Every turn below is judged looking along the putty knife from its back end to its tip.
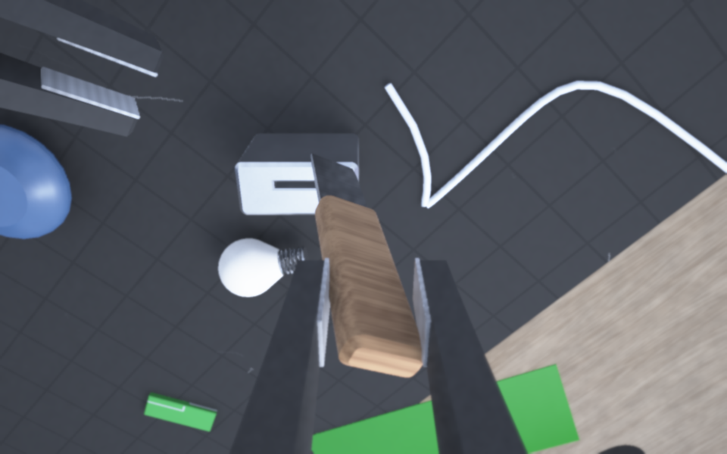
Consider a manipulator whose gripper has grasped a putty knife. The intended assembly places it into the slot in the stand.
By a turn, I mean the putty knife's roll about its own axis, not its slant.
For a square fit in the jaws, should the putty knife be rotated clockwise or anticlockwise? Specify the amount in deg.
26 degrees anticlockwise
